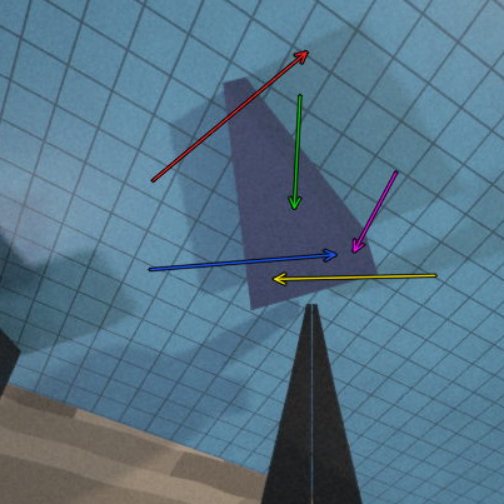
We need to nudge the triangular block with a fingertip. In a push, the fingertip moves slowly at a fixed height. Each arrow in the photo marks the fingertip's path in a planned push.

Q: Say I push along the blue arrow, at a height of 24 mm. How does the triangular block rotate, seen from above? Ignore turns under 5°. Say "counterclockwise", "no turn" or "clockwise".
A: counterclockwise
